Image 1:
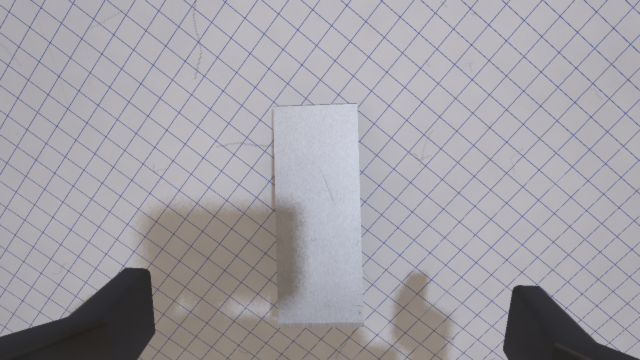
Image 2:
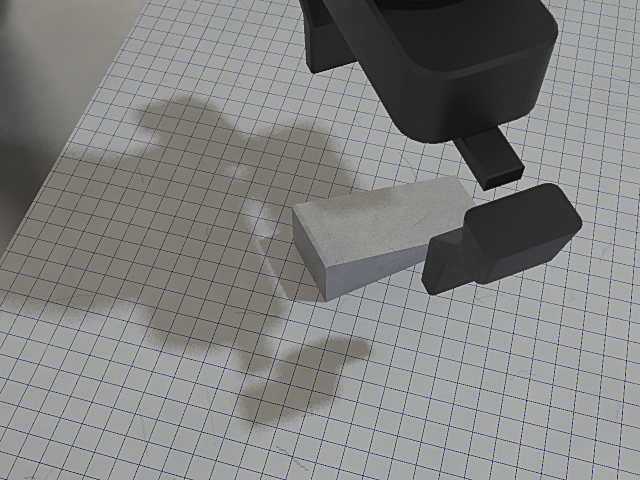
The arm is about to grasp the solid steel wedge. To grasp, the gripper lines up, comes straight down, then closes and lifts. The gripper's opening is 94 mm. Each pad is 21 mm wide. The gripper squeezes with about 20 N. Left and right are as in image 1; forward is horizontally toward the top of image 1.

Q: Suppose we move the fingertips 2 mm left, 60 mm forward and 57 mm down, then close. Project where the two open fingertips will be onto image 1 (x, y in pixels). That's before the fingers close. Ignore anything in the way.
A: (193, 66) and (460, 74)

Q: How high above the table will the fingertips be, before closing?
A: 6 mm

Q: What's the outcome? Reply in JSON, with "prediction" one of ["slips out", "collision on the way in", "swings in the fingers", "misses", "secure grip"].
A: {"prediction": "misses"}
